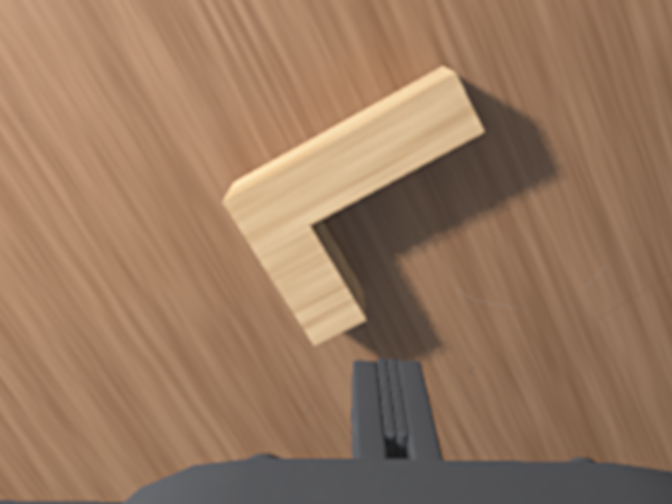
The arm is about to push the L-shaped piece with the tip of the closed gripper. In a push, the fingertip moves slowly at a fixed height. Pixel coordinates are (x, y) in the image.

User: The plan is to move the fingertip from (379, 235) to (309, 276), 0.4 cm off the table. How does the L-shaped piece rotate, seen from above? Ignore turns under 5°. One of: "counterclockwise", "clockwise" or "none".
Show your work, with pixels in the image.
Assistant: In the image, it goes mostly left.
The center of mass is at (338, 196). Projected to the push's height, it's at (338, 190).
The push's line passes below the center of mass.
Pushing left, below the center of mass, turns it clockwise.
Answer: clockwise
